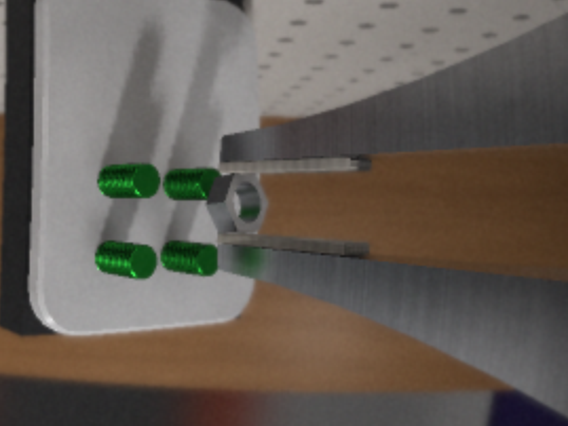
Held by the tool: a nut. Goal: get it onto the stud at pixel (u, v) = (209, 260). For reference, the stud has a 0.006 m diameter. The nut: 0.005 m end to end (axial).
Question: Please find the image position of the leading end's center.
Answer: (226, 205)
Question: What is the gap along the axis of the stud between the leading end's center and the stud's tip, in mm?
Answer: 3
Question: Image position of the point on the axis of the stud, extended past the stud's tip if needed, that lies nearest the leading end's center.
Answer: (221, 262)
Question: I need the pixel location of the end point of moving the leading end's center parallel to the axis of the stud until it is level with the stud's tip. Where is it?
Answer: (215, 205)
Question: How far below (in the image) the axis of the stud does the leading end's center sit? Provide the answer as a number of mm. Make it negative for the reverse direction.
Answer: -10
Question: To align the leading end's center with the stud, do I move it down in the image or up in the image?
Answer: down
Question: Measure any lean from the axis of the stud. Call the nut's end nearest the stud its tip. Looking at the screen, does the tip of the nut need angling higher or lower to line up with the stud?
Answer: Higher
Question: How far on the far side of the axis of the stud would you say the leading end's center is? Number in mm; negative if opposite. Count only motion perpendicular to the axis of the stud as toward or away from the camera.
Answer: 0
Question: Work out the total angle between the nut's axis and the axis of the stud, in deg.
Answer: 7.1
